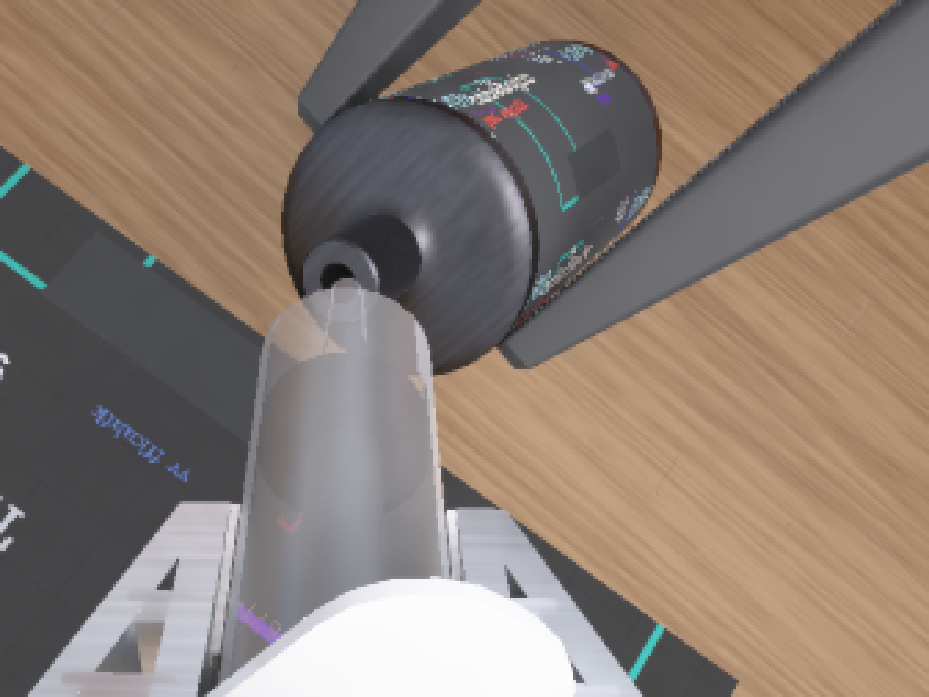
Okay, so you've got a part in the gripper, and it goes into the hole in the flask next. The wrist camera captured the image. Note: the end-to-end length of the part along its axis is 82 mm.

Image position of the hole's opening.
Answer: (338, 283)
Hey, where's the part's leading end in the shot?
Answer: (347, 292)
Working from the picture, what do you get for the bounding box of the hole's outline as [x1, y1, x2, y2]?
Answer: [320, 262, 356, 303]
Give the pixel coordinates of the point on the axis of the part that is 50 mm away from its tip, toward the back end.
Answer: (340, 590)
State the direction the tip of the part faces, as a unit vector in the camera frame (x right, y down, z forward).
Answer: [0.03, -0.65, 0.76]
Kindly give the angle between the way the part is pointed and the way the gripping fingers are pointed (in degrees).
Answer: 0.0 deg
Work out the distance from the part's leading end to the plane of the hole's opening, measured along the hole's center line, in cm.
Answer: 1.25 cm
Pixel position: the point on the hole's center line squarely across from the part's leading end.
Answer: (289, 312)
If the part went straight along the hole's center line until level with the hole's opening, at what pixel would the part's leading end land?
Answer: (393, 263)
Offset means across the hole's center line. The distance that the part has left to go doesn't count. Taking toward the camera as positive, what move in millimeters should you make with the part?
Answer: -8.9 mm
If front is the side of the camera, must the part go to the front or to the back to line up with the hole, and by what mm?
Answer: To the back, 8.9 mm.
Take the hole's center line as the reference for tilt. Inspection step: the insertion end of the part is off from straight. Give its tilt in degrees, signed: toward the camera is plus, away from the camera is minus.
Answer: -17.6°
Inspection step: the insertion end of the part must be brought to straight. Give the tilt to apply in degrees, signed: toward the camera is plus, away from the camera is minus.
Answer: 17.6°
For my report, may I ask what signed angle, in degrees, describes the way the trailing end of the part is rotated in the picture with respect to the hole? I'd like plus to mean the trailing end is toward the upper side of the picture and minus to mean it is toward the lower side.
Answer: -24.2°
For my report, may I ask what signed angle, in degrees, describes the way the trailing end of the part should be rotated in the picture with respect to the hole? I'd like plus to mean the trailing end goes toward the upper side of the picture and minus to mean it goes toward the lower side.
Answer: +24.2°
